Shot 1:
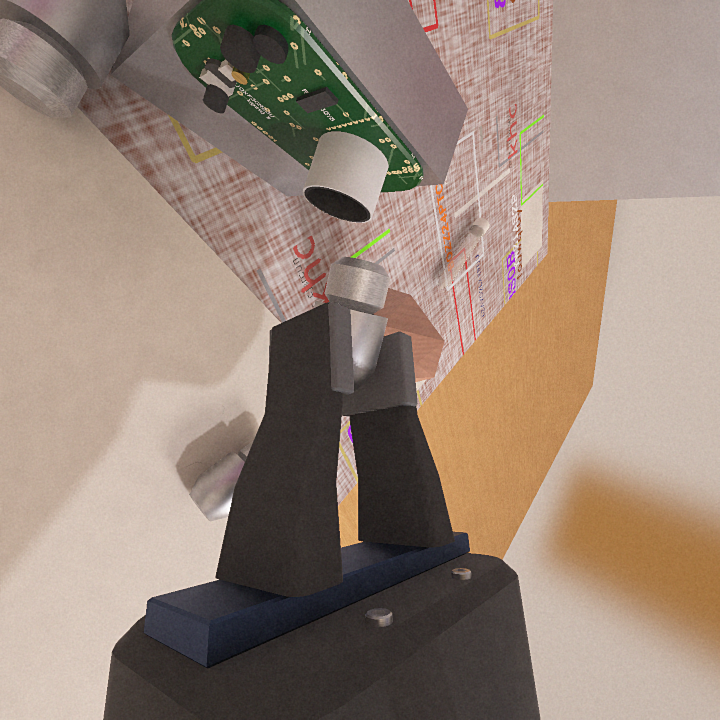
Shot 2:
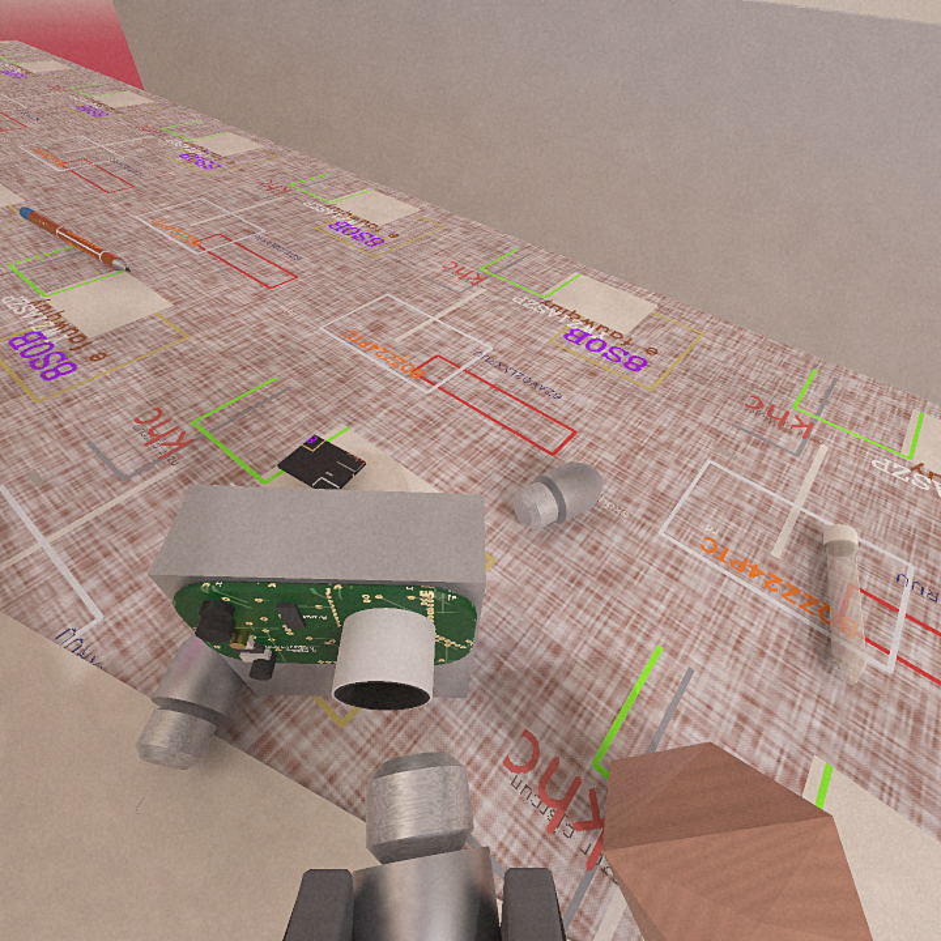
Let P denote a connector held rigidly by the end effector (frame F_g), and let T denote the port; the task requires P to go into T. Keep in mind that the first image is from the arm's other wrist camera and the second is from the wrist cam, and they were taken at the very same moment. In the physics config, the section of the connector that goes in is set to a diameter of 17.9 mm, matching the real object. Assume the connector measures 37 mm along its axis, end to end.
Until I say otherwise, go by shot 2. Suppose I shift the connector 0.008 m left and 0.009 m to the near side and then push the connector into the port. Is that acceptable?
Not yet. That move goes the wrong way. Tilt the connector's back end 8° left, pivoting on its leading end. Move the connector 0.008 m left and 0.009 m to the far side. Then guide it straight in.
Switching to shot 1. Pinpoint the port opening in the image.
[337, 205]
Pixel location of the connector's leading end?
[363, 262]
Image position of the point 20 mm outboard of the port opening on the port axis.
[316, 271]
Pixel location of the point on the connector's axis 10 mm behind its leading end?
[355, 296]
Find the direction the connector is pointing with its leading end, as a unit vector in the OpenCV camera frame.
[0.23, -0.96, -0.14]
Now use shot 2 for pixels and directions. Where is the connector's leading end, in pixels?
[415, 760]
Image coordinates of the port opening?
[382, 696]
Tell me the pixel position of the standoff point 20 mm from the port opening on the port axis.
[369, 811]
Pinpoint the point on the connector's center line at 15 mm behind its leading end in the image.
[422, 866]
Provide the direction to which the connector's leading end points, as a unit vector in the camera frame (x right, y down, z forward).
[-0.14, -0.76, 0.63]
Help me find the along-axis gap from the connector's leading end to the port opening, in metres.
0.013
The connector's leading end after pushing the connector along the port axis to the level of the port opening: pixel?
[420, 683]
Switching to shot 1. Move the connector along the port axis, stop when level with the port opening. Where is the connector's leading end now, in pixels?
[377, 219]
